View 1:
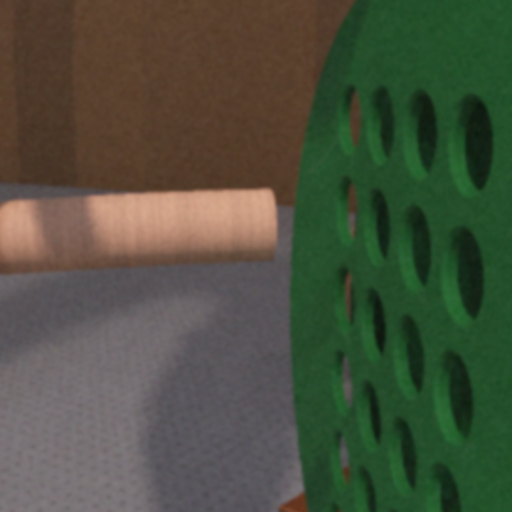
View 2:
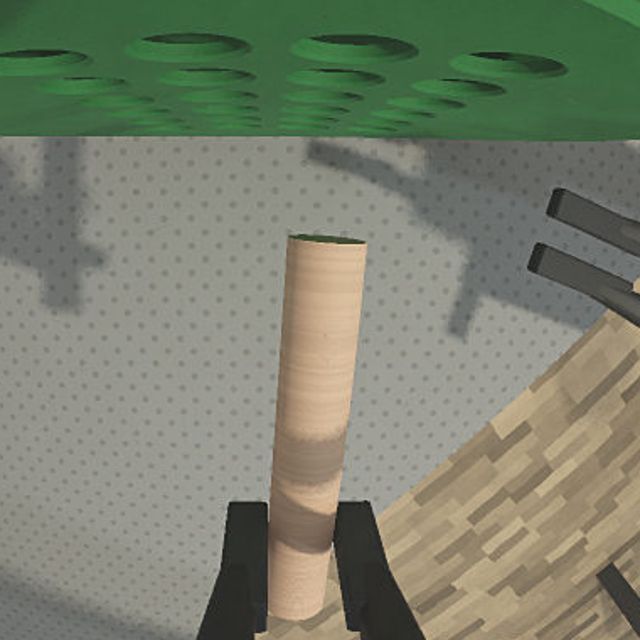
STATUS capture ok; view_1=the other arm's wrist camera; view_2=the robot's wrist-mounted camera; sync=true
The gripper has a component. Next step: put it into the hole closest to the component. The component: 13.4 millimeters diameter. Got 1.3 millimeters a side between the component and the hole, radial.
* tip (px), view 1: (270, 225)
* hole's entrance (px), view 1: (413, 248)
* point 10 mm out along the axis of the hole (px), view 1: (365, 250)
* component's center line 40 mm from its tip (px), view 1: (54, 234)
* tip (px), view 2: (327, 239)
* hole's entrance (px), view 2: (335, 78)
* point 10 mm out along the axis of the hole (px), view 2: (335, 134)
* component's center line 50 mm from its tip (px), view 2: (304, 498)
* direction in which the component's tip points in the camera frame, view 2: [0.06, -0.95, -0.30]
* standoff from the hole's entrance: 28.2 mm
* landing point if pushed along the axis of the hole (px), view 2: (329, 73)
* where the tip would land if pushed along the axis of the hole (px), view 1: (412, 221)
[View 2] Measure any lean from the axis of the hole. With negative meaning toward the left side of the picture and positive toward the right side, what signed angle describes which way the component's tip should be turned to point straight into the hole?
-3.0°
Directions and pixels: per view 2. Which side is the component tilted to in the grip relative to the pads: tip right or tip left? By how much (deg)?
right, 3.0 degrees
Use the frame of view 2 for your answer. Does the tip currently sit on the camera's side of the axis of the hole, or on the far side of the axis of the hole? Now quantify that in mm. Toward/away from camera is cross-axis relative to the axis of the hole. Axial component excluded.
camera's side, 5.3 mm
